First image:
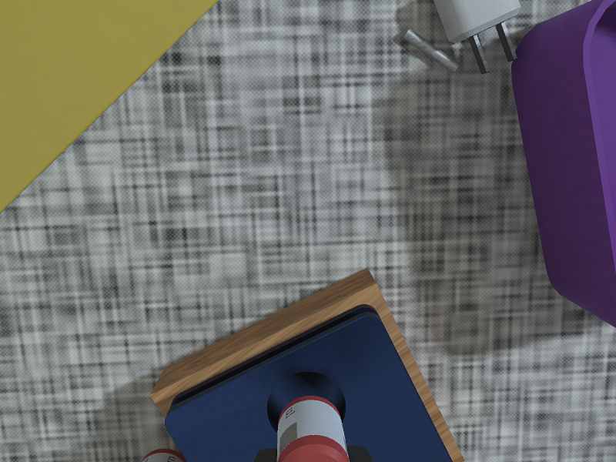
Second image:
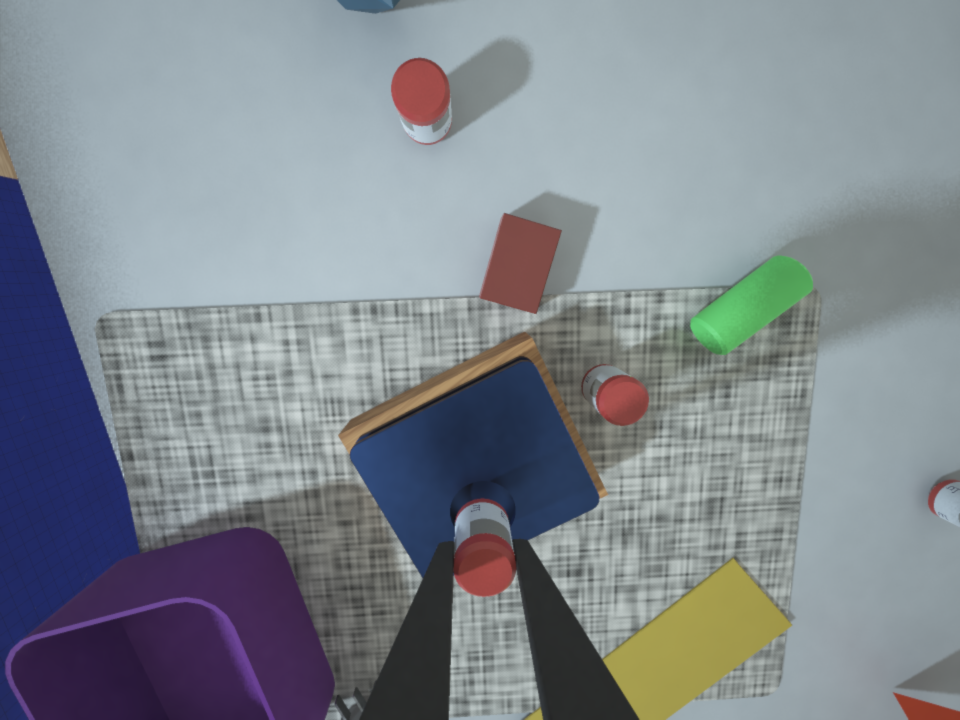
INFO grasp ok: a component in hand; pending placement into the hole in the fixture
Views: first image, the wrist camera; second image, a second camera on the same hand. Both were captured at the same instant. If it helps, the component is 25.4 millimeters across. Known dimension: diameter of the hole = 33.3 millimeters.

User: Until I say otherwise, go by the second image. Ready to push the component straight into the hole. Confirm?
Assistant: Yes. It's lined up and straight, so guide it straight in.

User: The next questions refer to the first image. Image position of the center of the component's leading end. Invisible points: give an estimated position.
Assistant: (309, 422)

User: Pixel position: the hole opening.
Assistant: (306, 408)

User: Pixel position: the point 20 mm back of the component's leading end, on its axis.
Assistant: (312, 451)

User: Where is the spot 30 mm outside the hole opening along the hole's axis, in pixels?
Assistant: (309, 451)

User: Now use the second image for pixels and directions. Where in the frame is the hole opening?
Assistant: (482, 511)

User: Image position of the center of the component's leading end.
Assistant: (481, 520)

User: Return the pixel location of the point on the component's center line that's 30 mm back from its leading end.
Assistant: (484, 561)

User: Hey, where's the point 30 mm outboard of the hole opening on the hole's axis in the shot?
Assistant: (485, 548)

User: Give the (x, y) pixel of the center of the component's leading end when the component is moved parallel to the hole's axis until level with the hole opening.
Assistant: (481, 510)

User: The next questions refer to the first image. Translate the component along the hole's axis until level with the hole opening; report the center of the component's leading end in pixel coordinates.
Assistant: (308, 410)

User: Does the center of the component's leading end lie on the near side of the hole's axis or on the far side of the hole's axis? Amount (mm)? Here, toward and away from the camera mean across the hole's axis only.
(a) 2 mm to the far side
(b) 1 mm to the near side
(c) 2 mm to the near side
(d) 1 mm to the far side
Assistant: d
